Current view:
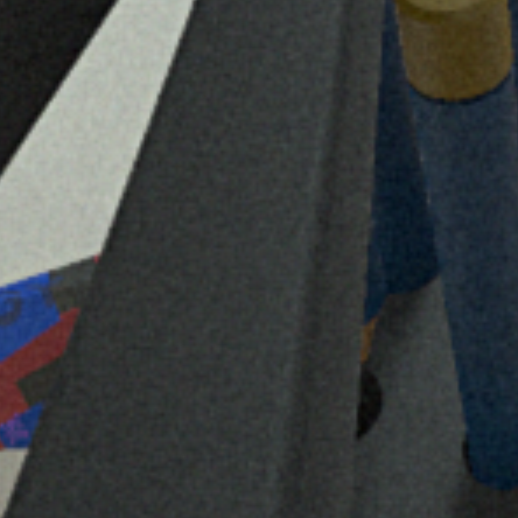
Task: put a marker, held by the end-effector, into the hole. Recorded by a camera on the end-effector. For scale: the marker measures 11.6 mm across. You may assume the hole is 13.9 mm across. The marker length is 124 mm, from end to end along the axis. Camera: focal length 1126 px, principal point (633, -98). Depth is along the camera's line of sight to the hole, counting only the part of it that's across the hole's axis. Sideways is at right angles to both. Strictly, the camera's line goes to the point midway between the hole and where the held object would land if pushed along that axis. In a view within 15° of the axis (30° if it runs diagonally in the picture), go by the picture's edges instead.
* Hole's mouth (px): (337, 405)
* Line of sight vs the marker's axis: 33°
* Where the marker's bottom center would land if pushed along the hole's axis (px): (370, 408)
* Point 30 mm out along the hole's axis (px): (303, 285)
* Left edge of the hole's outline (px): (292, 423)
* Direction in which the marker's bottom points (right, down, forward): [-0.02, 0.80, 0.60]
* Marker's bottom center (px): (360, 370)
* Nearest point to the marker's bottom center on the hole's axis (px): (327, 368)
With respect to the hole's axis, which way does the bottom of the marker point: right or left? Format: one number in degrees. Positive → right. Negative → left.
-1
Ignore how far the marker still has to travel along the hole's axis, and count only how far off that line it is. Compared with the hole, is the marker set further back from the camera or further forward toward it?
Further forward
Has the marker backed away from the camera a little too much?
No
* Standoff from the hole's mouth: 10.1 mm
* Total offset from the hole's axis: 5.1 mm
